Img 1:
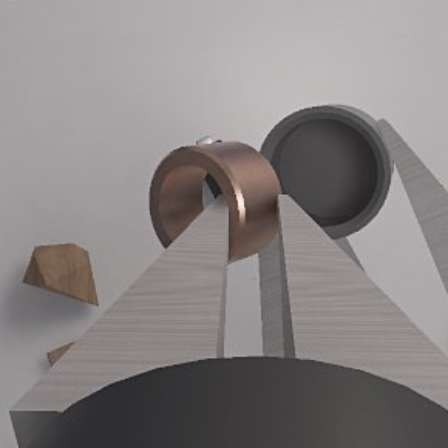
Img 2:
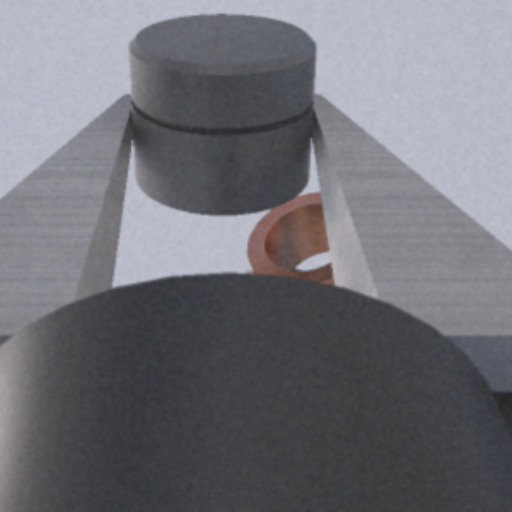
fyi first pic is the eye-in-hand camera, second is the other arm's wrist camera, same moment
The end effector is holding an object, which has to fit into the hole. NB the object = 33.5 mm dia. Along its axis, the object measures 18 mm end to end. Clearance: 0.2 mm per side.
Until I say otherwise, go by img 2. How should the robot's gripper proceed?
Tilt the object's rear end 19 degrees left and 10 degrees closer to the camera, pivoting on its leading end. Shift the object 21.8 mm left and 6.2 mm closer to the camera. Then guide it straight in.
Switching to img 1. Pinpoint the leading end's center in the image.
(233, 199)
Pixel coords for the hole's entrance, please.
(321, 174)
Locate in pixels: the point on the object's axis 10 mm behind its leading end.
(211, 205)
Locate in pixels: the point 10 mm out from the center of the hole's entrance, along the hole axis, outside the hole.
(316, 178)
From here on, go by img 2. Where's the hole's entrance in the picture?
(222, 170)
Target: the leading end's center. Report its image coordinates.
(308, 235)
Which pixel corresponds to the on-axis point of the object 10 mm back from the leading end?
(319, 262)
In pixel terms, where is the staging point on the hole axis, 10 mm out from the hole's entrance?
(222, 206)
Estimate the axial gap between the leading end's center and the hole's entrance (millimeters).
21.2
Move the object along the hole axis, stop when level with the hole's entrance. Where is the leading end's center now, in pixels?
(312, 161)
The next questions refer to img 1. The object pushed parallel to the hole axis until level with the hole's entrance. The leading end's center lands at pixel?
(252, 188)
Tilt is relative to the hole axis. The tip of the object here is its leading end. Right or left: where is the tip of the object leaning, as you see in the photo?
right
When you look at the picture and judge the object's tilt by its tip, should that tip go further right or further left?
The tip should go further left.
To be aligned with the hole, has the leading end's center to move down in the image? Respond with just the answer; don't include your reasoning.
No
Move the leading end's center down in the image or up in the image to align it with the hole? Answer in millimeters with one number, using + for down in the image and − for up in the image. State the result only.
-5.4
